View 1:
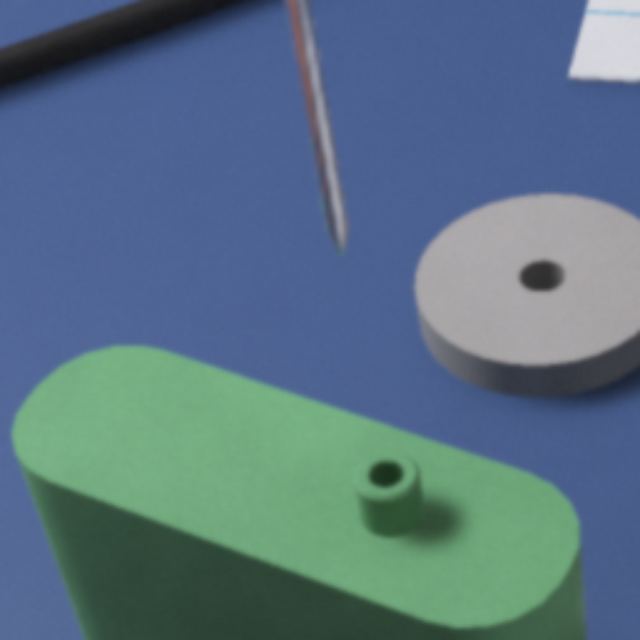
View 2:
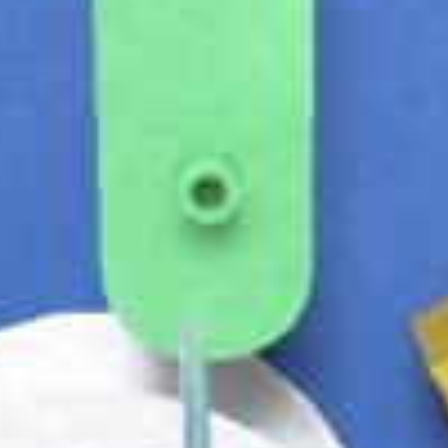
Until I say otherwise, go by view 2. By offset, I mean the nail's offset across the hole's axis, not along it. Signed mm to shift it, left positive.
-2 mm

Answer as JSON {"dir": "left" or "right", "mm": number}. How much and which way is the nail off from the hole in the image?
{"dir": "left", "mm": 2}

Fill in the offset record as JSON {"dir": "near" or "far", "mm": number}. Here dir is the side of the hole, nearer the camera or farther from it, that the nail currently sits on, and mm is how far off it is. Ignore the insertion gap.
{"dir": "far", "mm": 1}

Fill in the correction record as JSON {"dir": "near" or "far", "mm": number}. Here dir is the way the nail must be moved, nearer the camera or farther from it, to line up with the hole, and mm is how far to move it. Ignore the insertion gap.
{"dir": "near", "mm": 1}

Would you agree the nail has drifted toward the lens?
No
